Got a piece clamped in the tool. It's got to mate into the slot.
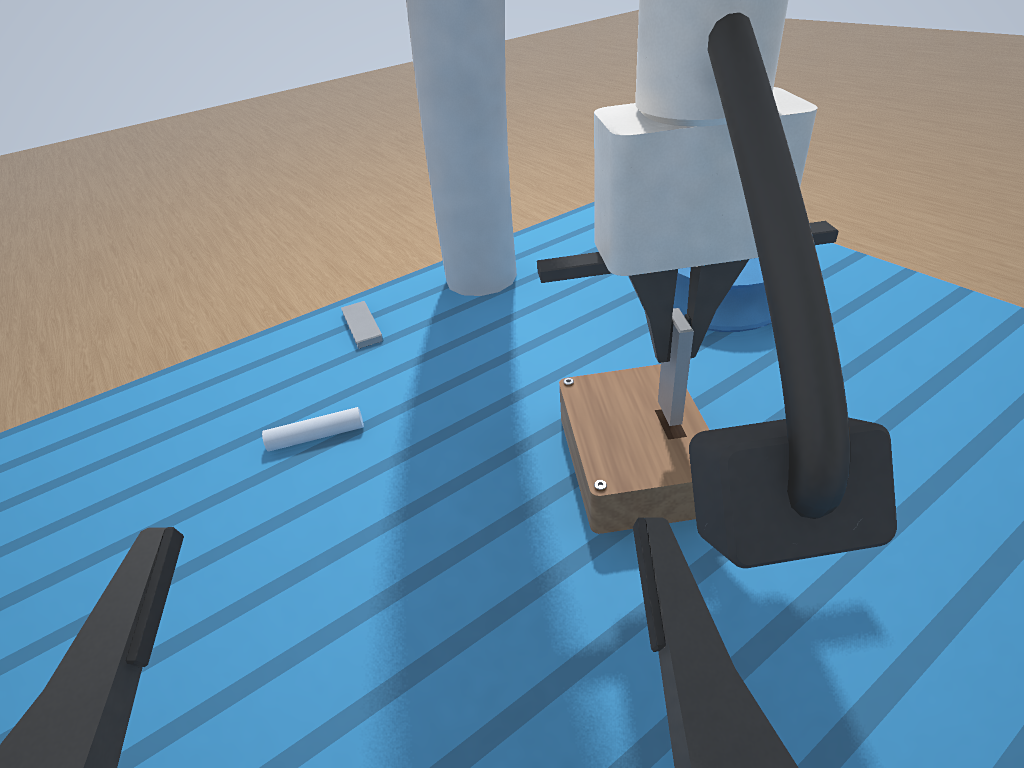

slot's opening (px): (670, 423)
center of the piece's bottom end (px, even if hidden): (669, 413)
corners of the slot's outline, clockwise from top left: (654, 410), (672, 407), (687, 436), (668, 439)
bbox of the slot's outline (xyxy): [654, 407, 687, 439]
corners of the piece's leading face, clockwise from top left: (659, 403), (668, 401), (680, 424), (670, 425)
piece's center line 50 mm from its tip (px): (677, 335)
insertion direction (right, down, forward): [0.09, 0.77, 0.63]
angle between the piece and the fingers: 0°
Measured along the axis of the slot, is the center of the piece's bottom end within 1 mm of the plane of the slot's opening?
no
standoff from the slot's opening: 7.6 mm
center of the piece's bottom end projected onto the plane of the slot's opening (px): (668, 424)
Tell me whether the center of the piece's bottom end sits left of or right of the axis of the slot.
left
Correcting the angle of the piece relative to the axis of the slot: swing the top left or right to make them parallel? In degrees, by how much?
0°
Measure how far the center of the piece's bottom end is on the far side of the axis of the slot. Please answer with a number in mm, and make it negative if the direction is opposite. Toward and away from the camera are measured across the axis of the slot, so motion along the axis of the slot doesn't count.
-0.8
